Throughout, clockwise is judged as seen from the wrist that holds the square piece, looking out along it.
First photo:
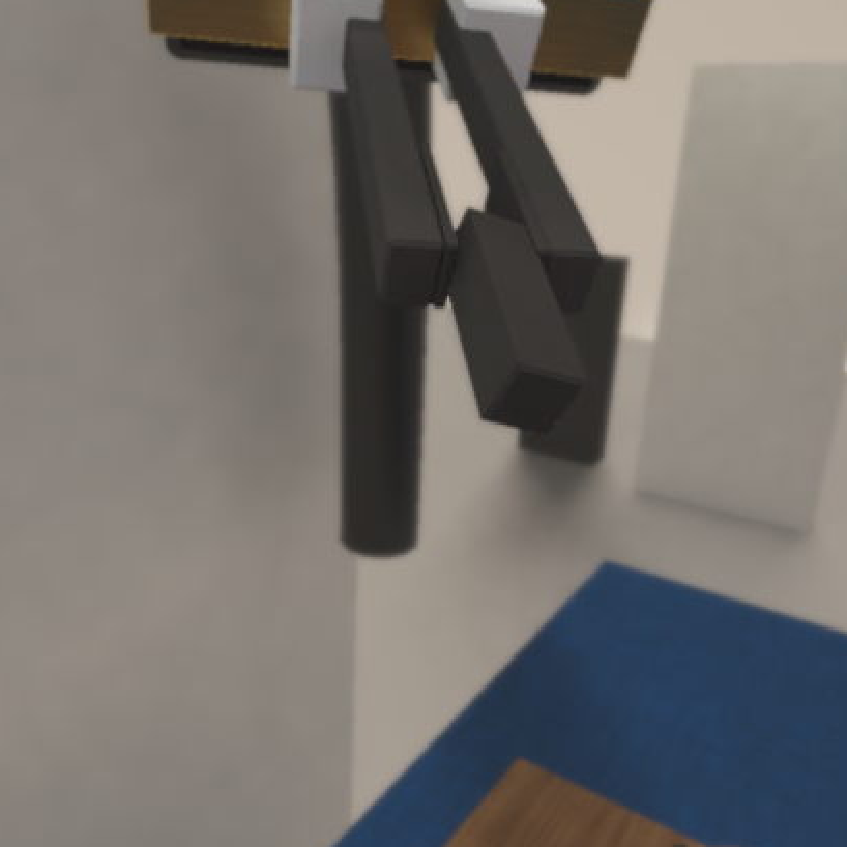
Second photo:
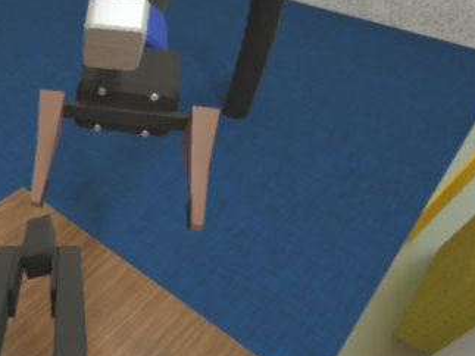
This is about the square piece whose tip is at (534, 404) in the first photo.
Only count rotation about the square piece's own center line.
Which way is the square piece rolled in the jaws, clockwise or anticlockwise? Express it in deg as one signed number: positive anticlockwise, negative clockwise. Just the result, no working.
15
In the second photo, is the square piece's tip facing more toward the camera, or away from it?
Away
